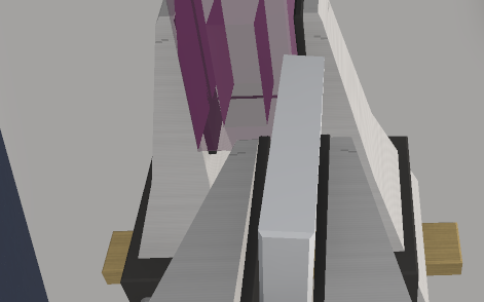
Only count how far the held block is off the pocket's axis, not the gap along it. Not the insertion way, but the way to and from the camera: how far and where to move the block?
1 mm closer to the camera
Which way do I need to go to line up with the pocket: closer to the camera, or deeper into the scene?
Closer to the camera.
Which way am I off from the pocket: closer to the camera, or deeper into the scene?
Deeper into the scene.
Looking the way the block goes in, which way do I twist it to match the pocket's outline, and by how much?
Counterclockwise, 5.5°
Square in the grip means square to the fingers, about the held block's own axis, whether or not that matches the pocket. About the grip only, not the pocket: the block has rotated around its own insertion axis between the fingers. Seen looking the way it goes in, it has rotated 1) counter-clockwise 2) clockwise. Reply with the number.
2
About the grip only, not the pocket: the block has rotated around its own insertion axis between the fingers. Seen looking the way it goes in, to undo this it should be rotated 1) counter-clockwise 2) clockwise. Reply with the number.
1
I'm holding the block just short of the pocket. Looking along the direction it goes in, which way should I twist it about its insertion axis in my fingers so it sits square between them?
Counterclockwise
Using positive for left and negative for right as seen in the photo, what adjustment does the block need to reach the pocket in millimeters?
+11 mm
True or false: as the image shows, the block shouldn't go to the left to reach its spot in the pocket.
False
